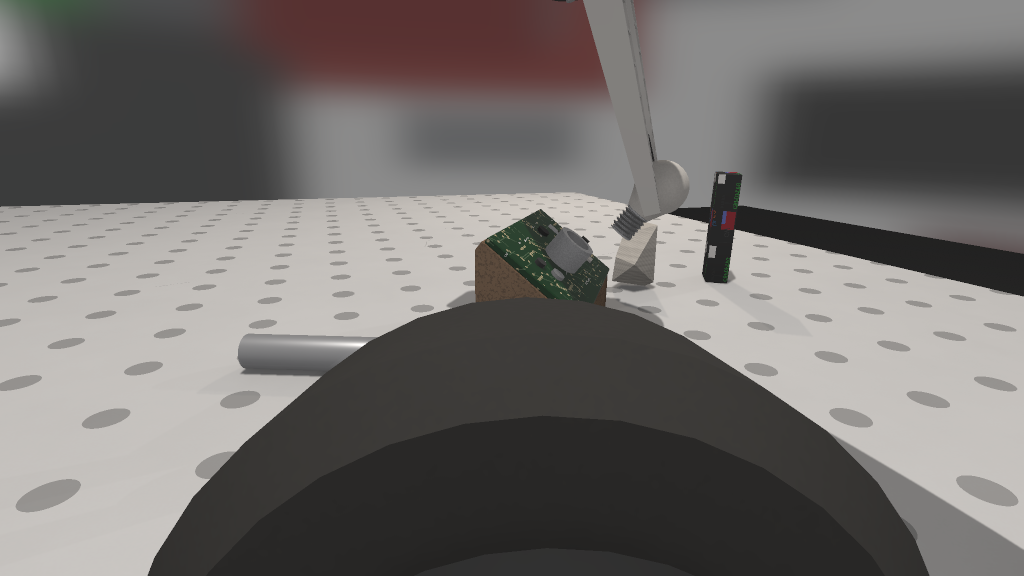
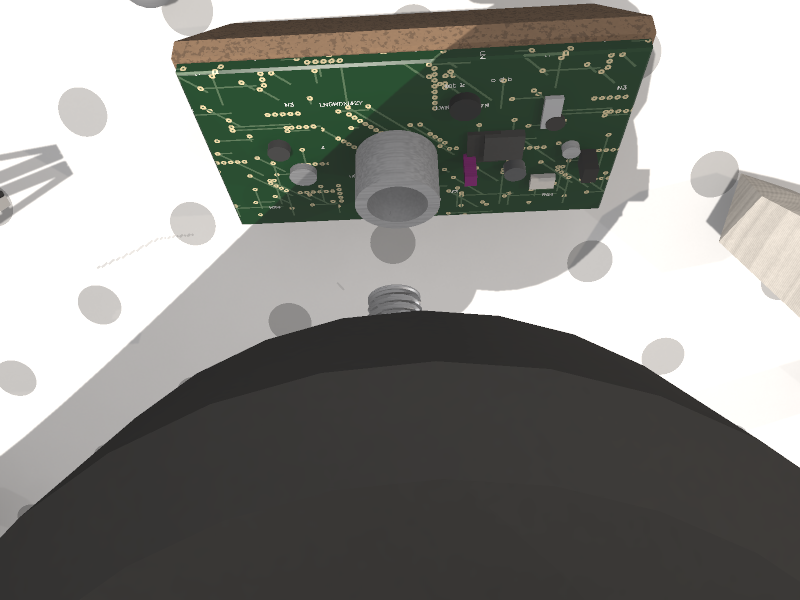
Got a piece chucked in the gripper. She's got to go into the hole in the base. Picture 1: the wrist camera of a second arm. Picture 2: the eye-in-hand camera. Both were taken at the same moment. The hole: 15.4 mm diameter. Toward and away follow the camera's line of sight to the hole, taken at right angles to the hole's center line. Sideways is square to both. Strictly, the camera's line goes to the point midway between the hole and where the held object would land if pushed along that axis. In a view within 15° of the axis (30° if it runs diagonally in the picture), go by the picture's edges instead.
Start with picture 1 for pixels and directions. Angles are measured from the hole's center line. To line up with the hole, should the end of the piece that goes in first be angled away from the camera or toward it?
away
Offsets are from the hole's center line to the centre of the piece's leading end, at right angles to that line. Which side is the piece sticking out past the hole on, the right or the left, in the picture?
right
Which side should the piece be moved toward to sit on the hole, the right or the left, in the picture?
left
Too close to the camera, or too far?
Too close.
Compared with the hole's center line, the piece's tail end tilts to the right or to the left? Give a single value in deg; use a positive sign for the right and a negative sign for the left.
0
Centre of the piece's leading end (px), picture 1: [619, 232]
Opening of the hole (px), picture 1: [577, 240]
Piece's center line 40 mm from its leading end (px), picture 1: [674, 172]
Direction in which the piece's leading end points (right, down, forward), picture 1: [-0.61, 0.71, 0.36]
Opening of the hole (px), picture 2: [397, 205]
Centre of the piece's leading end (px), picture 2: [394, 296]
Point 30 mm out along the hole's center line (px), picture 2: [400, 311]
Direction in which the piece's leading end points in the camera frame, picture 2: [-0.06, -0.89, 0.46]
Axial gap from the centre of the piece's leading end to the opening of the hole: 18.5 mm
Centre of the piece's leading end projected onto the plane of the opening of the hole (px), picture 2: [392, 235]
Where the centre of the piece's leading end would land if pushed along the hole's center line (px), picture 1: [596, 257]
